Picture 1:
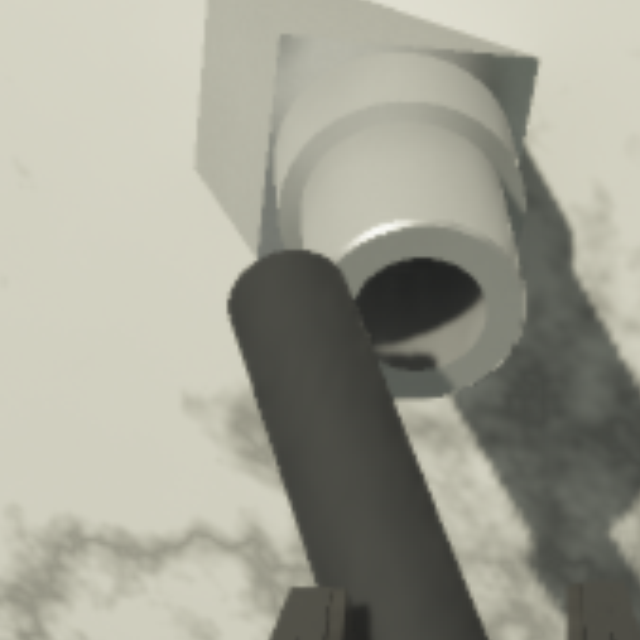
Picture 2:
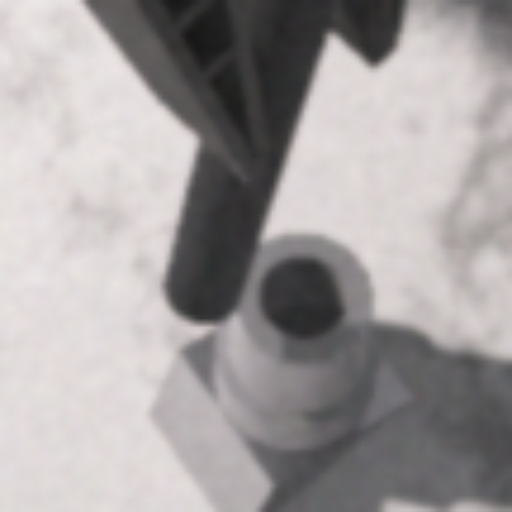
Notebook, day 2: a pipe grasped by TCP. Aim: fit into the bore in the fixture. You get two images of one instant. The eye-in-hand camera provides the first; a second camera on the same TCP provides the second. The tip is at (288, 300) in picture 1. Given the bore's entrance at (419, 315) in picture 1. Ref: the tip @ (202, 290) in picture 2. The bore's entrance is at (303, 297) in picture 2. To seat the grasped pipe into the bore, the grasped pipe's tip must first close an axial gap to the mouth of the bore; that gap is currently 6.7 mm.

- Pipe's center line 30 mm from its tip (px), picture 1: (377, 547)
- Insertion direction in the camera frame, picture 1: [-0.12, -0.66, 0.74]
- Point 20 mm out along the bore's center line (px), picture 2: (309, 225)
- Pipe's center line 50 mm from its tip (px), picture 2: (273, 46)
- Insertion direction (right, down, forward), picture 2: [-0.13, 0.26, 0.96]
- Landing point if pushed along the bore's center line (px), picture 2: (202, 312)
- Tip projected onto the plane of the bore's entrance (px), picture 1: (284, 255)

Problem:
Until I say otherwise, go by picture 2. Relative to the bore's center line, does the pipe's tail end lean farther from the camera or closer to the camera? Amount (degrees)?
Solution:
Farther, 5 degrees

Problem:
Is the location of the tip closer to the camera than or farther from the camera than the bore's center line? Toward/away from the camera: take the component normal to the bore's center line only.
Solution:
Closer

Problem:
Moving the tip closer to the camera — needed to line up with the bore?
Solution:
No

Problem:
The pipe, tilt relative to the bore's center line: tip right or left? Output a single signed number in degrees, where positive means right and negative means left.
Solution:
-9

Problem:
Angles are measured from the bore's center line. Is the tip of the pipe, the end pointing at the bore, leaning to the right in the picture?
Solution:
No

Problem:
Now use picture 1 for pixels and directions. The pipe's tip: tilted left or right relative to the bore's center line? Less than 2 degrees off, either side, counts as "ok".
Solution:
Left
